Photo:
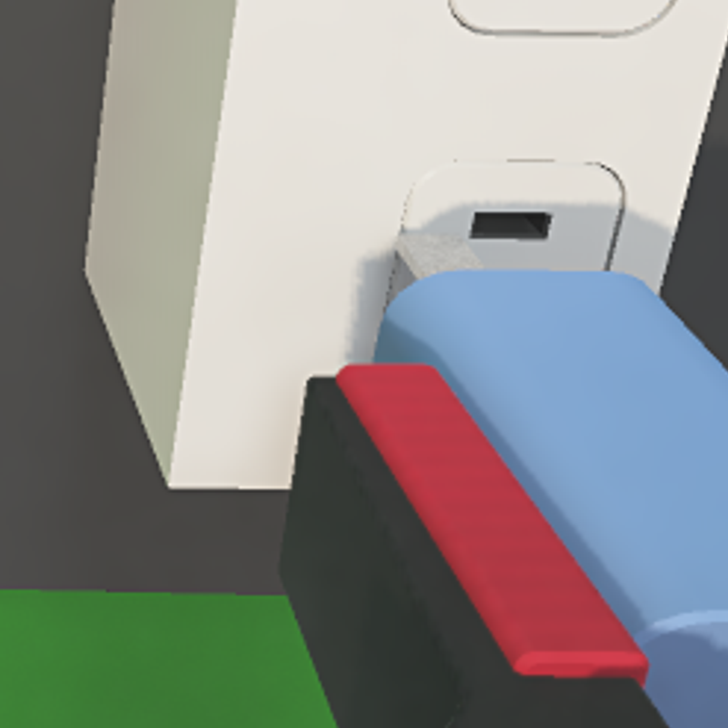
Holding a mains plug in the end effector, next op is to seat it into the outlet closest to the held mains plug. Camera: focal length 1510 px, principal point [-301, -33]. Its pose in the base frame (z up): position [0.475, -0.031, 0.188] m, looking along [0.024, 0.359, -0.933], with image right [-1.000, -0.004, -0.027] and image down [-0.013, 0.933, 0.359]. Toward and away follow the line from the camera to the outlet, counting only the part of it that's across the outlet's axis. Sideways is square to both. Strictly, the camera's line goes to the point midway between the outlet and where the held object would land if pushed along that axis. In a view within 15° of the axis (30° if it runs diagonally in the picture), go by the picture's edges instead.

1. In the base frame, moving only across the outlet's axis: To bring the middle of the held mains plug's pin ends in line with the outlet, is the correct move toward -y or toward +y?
-y
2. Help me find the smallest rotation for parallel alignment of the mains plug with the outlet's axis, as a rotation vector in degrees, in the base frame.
[2, 0, 0]
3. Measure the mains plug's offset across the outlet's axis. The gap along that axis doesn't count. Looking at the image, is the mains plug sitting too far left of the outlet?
Yes
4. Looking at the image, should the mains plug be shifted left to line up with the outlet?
No
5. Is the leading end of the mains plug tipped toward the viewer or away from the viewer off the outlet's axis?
toward
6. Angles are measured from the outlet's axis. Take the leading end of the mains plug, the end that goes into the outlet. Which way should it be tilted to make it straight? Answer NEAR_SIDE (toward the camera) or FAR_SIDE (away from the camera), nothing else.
FAR_SIDE
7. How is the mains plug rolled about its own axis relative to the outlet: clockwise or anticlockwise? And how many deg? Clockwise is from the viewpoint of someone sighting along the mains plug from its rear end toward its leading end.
1 degree anticlockwise
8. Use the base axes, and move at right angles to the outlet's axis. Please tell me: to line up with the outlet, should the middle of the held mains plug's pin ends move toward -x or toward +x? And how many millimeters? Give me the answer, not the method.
9.3 mm -x
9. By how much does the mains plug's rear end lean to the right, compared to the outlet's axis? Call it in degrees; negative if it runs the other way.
-2
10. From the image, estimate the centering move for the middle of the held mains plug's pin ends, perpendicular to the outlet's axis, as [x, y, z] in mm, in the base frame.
[-9.3, -0.7, 0.0]
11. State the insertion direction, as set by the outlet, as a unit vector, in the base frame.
[0.00, 0.00, -1.00]
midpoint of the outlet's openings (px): [498, 278]
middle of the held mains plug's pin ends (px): [414, 290]
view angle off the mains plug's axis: 41 degrees
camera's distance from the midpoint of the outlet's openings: 18.3 cm
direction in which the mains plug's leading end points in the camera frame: [0.03, -0.40, 0.92]
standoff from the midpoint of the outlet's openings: 1.5 mm
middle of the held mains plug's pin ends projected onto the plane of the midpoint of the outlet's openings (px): [408, 282]
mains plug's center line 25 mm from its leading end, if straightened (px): [530, 446]
